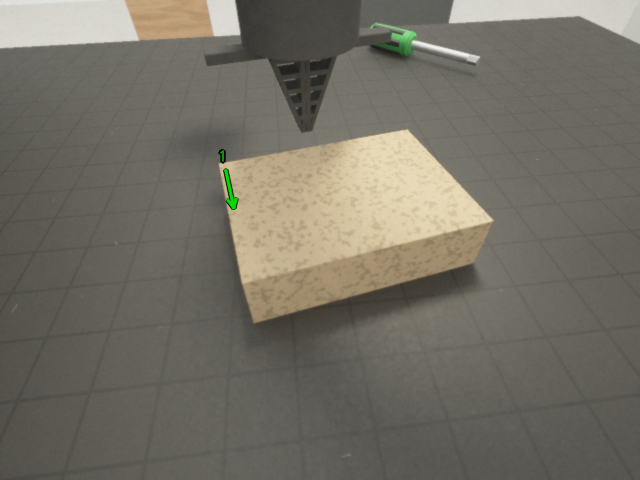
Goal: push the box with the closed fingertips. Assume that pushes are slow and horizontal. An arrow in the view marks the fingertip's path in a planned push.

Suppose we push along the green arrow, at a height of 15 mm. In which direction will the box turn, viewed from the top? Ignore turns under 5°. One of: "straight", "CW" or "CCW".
CCW
